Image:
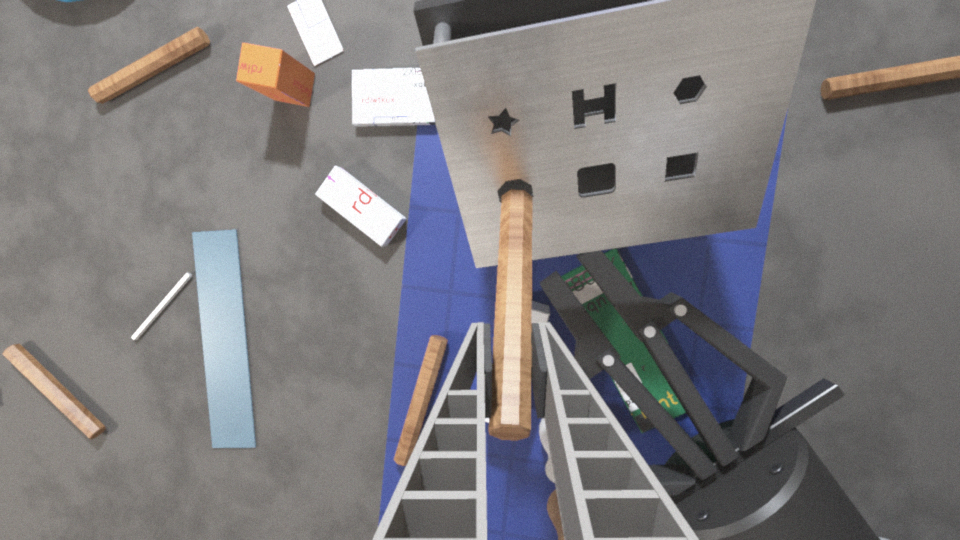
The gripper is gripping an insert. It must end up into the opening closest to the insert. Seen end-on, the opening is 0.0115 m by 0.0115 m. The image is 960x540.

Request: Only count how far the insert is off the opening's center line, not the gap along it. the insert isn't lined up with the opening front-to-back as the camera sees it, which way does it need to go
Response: forward, toward the camera
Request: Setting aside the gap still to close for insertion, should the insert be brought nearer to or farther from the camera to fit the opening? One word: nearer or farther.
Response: nearer
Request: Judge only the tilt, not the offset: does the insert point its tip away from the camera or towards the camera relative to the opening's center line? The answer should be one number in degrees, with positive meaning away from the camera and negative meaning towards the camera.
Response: -6.2
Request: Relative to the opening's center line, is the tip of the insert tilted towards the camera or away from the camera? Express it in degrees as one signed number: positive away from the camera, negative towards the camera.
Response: -6.2
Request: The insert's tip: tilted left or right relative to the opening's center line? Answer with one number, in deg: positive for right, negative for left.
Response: 5.6
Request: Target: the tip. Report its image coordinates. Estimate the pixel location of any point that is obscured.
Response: (516, 199)
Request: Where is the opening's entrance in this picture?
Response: (515, 193)
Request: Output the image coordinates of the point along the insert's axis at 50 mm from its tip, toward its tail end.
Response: (512, 329)
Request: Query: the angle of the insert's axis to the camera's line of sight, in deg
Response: 45.3°
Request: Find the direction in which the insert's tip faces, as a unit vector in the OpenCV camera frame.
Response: [0.07, -0.80, 0.60]
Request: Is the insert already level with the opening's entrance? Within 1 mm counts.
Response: Yes
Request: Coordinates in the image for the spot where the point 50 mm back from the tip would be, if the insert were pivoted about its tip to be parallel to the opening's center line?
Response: (529, 317)
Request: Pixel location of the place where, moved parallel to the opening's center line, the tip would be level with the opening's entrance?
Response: (516, 198)
